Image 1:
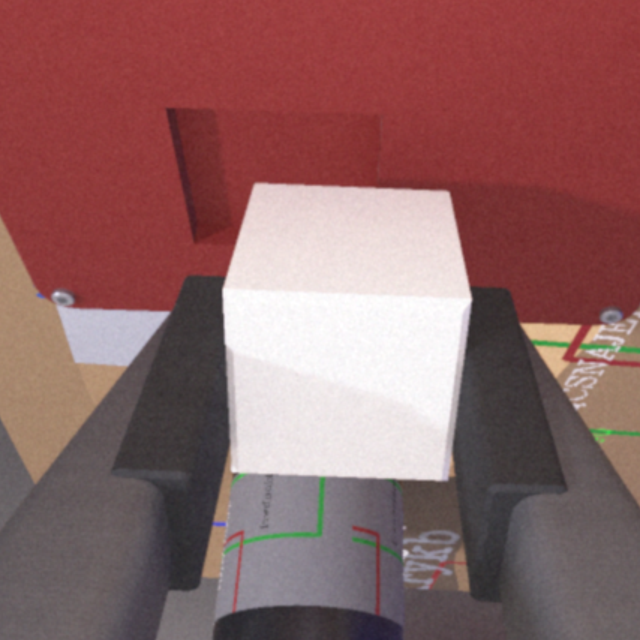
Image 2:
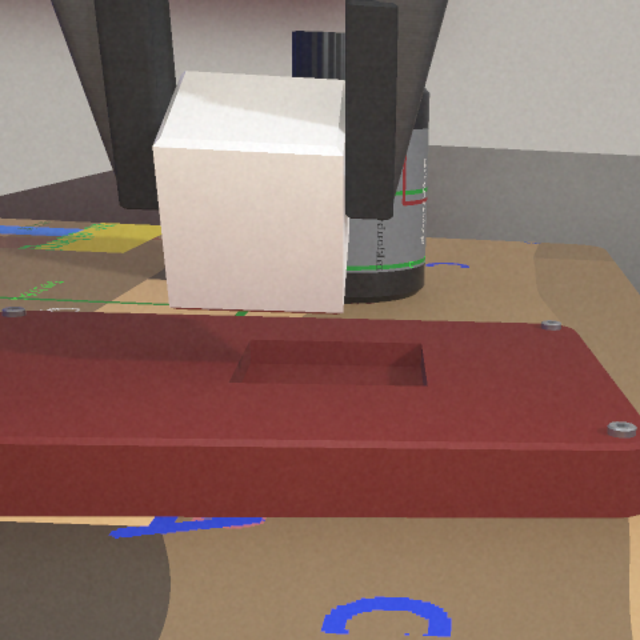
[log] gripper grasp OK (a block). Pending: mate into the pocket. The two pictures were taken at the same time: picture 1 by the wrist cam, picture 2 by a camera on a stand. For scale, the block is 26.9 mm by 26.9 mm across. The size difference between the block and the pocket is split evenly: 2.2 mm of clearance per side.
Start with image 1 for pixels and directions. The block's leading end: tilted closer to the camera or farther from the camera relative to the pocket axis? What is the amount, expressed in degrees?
21.9 degrees farther
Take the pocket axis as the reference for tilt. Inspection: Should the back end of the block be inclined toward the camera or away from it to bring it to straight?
The back end should be inclined 21.9° away from the camera.
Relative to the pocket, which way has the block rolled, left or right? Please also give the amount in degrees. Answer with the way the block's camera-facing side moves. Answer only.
0.4 degrees right
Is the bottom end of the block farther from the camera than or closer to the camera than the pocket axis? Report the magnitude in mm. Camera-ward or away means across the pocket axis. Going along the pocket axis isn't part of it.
0.2 mm farther
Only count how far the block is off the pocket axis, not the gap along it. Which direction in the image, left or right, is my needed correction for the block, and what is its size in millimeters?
Left, 11.5 mm
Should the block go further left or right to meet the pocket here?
left
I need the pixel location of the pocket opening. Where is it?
(279,185)
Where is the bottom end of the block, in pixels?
(348,267)
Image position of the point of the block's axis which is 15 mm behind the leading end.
(346,325)
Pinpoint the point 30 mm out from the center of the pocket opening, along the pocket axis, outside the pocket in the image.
(261,348)
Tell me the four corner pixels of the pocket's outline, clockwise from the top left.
(165,107), (382,114), (373,249), (193,244)
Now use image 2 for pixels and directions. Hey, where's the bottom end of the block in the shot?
(265,271)
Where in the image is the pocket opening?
(333,361)
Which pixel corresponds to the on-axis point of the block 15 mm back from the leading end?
(261,190)
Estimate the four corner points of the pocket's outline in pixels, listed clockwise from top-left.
(250,339), (421,343), (427,386), (228,382)
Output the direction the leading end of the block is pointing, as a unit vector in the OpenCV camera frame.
[-0.10, 0.80, 0.59]
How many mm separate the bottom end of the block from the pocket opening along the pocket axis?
15.1 mm
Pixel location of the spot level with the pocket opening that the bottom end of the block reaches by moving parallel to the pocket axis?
(265,358)
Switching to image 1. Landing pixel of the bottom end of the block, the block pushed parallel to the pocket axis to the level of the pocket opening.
(351,191)
